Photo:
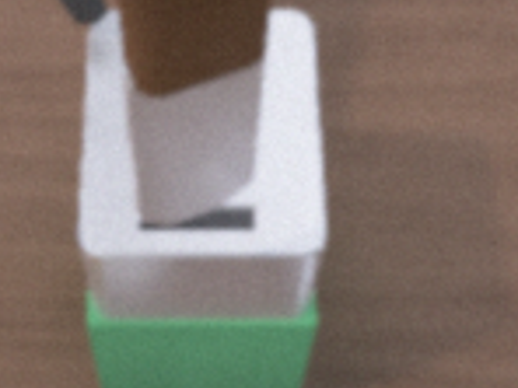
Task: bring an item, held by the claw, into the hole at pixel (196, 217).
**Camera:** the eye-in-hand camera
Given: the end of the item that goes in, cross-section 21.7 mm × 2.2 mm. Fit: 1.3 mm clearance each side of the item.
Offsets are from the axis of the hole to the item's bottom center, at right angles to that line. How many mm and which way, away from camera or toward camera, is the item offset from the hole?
12 mm toward the camera.
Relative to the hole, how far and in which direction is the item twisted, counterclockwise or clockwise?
It's twisted 22° counterclockwise.
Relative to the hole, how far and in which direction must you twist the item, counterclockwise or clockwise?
Twist it 22° clockwise.
